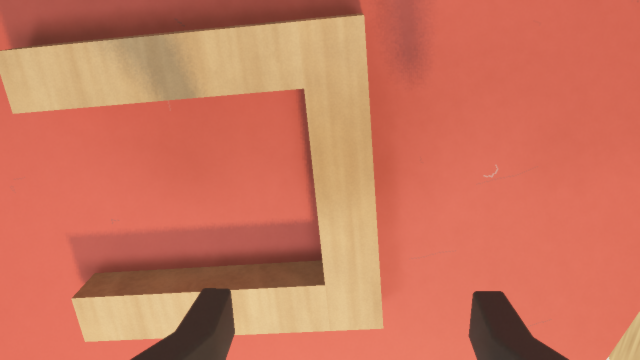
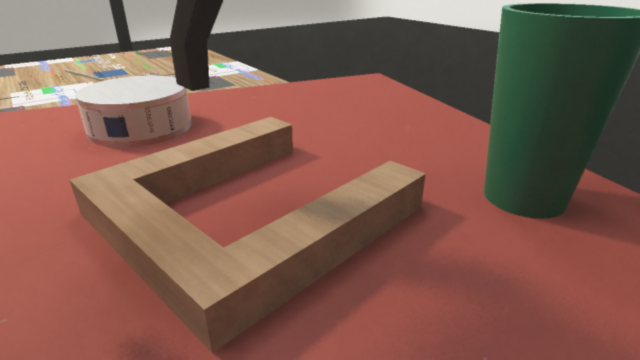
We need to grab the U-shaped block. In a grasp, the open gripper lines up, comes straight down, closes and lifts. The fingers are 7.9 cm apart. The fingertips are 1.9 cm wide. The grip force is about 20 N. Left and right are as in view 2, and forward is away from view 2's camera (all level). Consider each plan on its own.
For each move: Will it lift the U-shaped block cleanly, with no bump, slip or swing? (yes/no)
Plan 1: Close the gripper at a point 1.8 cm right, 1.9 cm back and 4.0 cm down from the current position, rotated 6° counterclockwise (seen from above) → no
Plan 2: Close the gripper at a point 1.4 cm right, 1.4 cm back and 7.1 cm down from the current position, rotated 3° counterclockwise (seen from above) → yes
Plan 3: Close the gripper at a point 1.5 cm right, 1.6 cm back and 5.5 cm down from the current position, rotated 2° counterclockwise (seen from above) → yes
